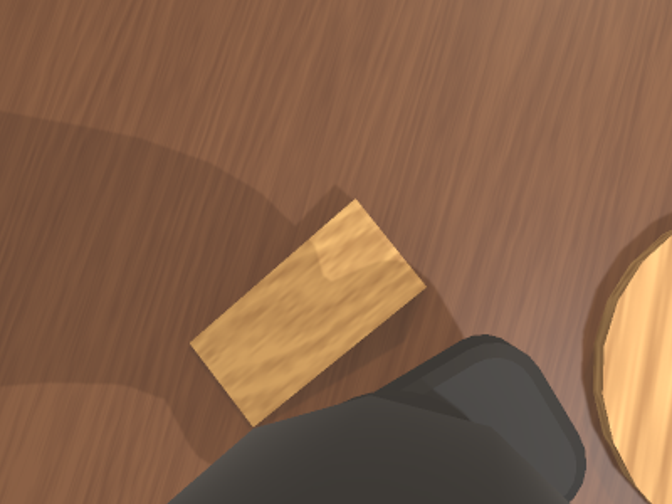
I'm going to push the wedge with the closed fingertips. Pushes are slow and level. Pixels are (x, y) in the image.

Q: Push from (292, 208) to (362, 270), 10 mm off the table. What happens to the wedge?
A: It slides, and turns clockwise by about 25° (seen from above).
